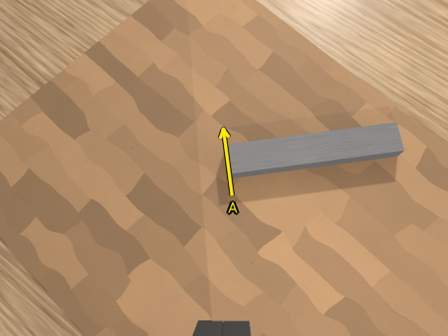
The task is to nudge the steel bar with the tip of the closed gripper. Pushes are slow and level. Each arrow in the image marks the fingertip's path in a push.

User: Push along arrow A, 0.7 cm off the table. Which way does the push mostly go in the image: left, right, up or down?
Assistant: up

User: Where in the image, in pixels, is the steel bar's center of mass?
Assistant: (311, 150)

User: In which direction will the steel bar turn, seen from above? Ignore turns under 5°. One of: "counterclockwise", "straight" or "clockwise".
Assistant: clockwise
